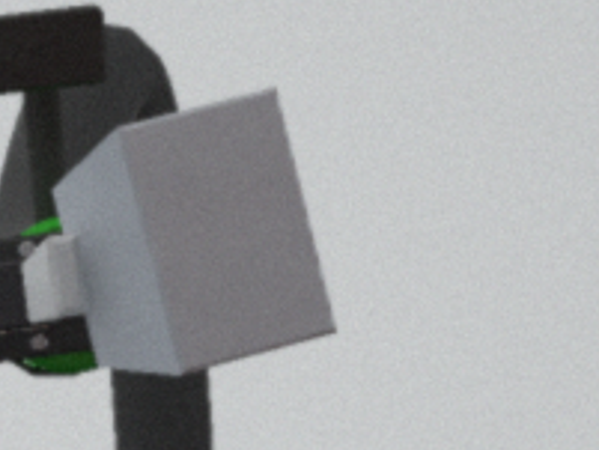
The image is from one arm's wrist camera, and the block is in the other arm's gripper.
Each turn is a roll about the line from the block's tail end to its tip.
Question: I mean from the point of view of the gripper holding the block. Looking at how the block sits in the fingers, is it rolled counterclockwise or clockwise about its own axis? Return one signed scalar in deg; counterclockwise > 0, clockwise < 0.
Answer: -7
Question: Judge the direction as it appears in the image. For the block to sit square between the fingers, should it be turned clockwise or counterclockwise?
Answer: Clockwise
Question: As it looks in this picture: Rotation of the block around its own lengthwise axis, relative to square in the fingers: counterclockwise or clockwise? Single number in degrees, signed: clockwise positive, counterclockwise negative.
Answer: -7
